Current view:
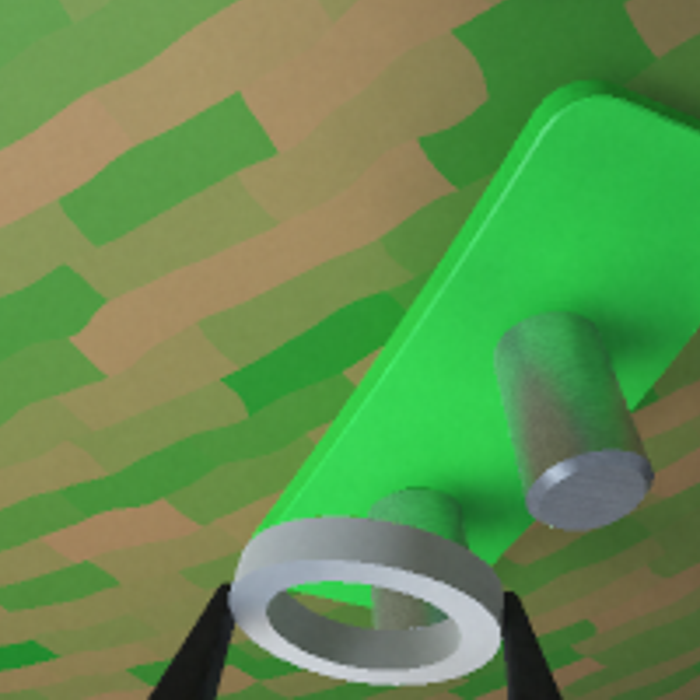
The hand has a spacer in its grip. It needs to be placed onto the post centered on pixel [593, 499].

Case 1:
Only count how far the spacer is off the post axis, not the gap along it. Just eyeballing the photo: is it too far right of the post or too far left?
It's too far left.

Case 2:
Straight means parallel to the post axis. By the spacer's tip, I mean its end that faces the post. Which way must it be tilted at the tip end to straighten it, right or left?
left

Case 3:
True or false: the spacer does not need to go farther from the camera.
False
